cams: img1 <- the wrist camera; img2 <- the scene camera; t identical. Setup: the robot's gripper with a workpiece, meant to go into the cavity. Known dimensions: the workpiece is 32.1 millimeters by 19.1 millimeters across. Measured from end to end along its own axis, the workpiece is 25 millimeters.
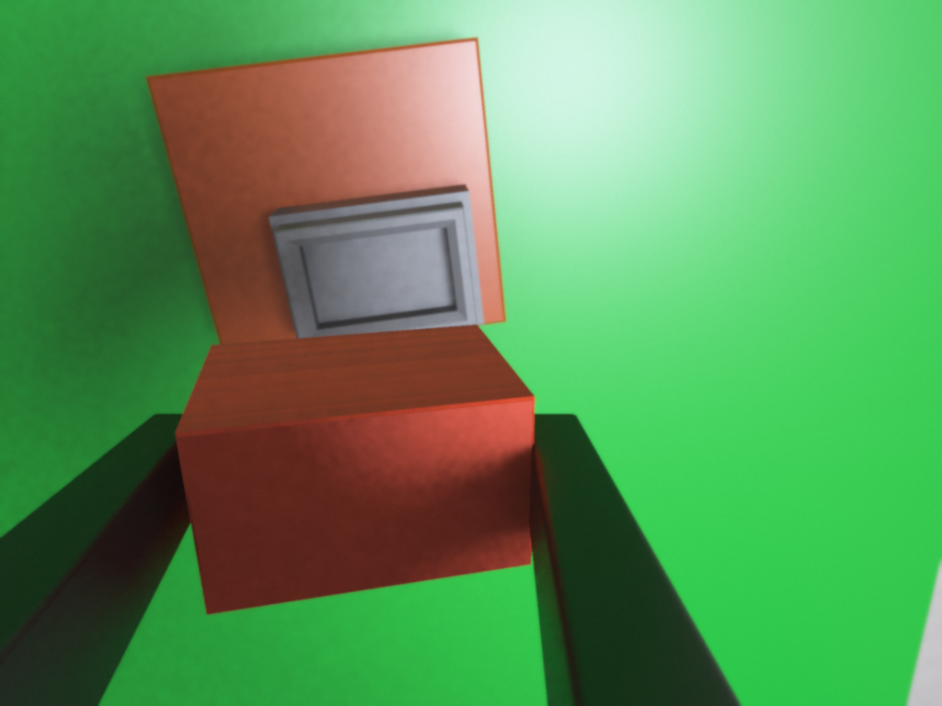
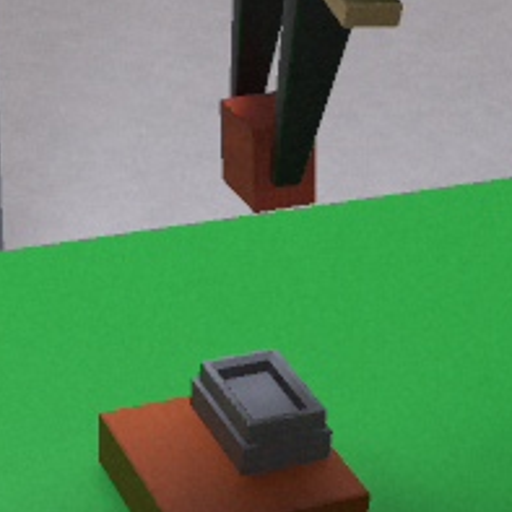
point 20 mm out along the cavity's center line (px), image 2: x=267, y=331
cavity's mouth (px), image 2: x=262, y=384
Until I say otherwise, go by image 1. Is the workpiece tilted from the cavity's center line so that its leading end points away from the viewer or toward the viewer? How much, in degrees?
4.5 deg away
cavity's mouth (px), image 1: x=380, y=282
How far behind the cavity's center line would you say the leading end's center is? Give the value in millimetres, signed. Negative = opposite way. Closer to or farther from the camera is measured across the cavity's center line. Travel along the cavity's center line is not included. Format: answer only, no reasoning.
-4.1
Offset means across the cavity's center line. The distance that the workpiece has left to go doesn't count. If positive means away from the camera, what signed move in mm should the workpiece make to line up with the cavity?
+4.1 mm
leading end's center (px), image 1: x=354, y=404
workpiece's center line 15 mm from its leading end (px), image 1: x=363, y=459
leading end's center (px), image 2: x=267, y=191
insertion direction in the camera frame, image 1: [-0.09, -0.38, 0.92]
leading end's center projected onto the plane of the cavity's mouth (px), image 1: x=377, y=263
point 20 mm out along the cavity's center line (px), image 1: x=376, y=311
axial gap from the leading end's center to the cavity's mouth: 69.0 mm
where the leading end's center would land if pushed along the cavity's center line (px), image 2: x=250, y=386
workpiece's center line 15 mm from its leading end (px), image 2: x=267, y=141
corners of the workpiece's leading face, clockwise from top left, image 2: x=222, y=180, x=280, y=171, x=315, y=204, x=254, y=213
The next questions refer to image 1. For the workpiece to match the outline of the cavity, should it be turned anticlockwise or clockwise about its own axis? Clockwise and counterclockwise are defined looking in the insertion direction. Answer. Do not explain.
anticlockwise
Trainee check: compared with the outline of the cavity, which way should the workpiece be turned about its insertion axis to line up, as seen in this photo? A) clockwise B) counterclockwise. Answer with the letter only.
B
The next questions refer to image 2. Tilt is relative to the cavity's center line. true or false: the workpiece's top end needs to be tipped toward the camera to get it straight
true
